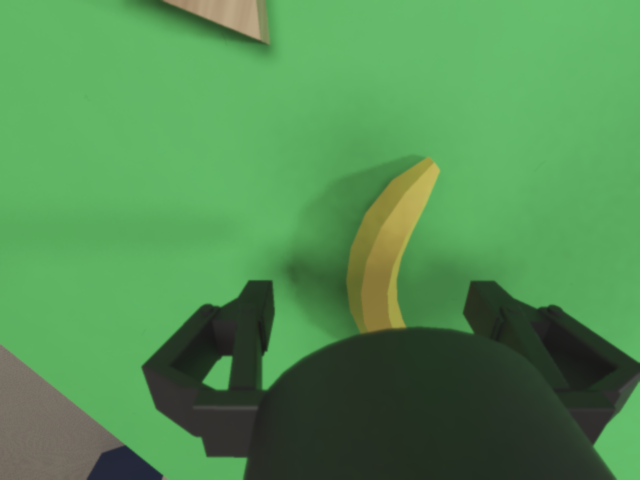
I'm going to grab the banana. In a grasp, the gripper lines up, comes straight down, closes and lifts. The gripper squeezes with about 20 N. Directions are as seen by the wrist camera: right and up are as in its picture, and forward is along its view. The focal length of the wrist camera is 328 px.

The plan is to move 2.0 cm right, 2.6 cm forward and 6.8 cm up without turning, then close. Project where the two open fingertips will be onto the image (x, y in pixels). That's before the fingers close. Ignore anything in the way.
(319, 158) and (482, 158)

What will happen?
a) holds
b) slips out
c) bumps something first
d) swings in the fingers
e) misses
e

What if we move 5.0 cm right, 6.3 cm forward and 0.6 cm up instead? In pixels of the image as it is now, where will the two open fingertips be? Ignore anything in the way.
(366, 269) and (501, 269)

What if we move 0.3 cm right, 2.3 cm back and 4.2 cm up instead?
(273, 195) and (501, 195)
